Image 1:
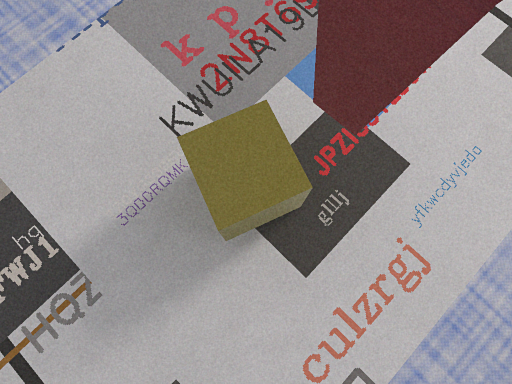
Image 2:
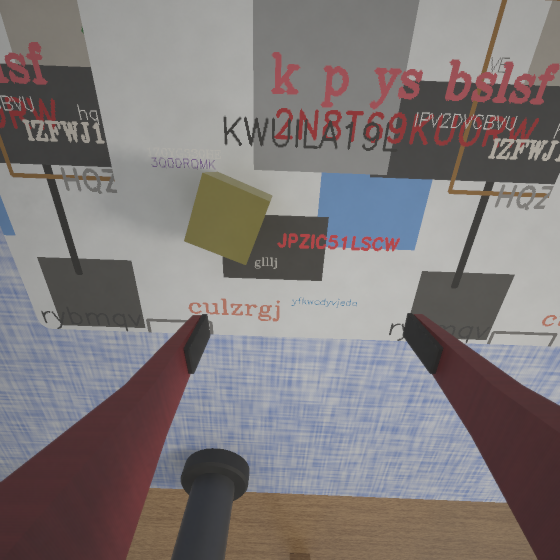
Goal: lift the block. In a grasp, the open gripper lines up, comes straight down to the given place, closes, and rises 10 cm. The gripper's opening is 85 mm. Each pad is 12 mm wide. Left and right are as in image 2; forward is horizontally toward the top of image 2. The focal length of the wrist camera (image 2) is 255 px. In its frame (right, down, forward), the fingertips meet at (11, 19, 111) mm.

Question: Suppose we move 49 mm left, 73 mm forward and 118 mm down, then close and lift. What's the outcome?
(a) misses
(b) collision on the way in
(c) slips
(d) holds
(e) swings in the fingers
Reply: a
